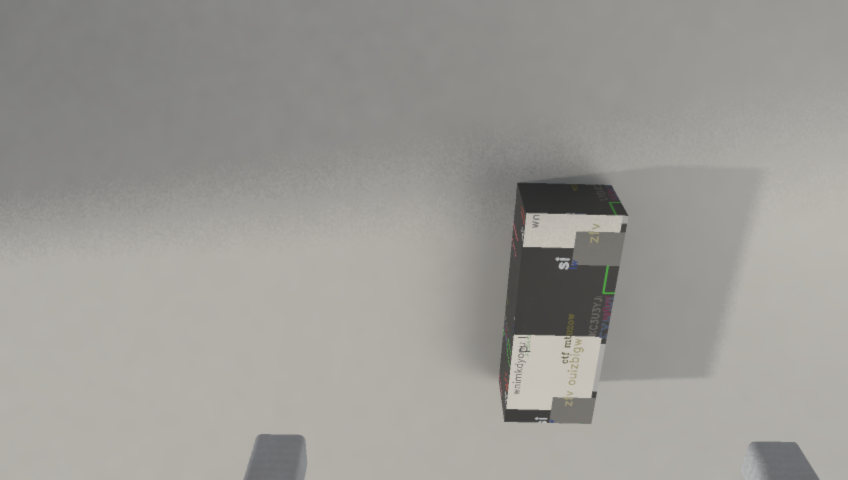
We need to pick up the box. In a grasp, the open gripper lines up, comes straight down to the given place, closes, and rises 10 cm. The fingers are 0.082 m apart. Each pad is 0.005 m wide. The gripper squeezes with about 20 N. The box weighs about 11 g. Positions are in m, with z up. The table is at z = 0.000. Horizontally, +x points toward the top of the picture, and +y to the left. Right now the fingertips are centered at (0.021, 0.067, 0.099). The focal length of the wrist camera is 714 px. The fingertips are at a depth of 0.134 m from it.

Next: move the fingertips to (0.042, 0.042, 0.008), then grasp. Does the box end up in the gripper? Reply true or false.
false
